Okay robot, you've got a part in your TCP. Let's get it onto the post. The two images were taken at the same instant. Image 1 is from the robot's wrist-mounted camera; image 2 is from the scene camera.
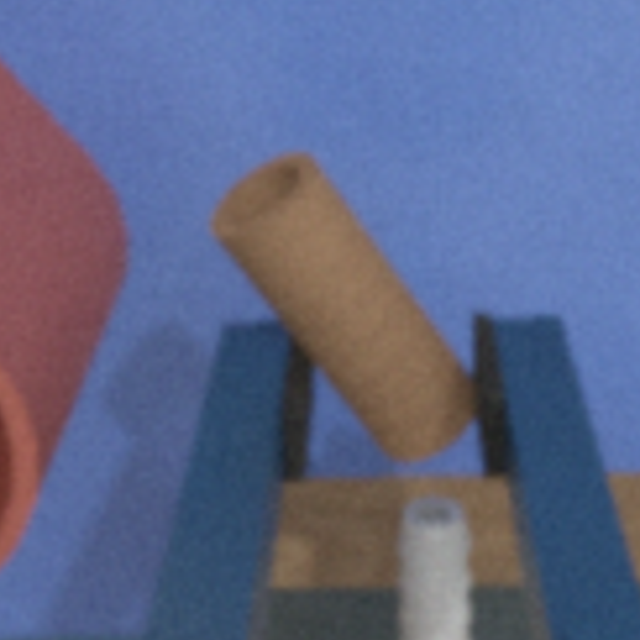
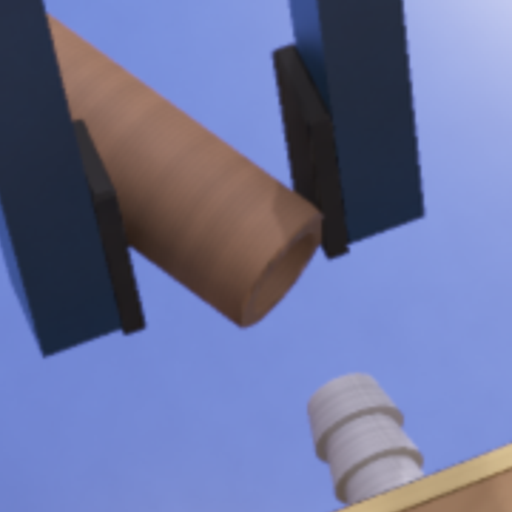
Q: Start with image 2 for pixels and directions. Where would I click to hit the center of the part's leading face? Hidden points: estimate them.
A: x=284, y=272
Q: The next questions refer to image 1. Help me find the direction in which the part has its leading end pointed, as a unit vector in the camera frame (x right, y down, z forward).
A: [0.51, 0.75, 0.42]
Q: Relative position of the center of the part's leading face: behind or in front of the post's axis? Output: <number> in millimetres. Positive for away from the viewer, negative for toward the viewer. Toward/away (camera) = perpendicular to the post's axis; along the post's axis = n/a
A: -2.2
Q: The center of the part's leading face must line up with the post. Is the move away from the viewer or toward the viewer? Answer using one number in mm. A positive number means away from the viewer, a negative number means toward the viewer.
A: +2.2
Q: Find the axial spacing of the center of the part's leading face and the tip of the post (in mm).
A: 13.8 mm
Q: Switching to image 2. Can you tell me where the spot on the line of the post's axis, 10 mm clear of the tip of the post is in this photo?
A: x=302, y=314
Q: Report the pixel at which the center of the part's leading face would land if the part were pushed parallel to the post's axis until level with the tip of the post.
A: x=338, y=385
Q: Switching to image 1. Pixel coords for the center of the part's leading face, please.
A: x=431, y=418
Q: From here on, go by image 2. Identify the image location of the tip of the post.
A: x=341, y=396
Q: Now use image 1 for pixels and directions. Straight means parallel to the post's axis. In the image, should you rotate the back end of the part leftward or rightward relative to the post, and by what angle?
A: Rightward, 30°
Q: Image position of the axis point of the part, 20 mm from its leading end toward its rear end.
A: x=342, y=300
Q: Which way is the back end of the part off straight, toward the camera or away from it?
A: Toward the camera, by 13°.
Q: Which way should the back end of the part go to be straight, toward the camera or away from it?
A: Away from the camera, by 13°.
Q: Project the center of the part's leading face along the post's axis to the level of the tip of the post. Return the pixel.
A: x=432, y=522
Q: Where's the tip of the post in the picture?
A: x=433, y=512
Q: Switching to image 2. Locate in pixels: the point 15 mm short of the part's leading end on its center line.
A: x=162, y=183
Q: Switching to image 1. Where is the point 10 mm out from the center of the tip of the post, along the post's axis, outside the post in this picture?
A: x=432, y=438
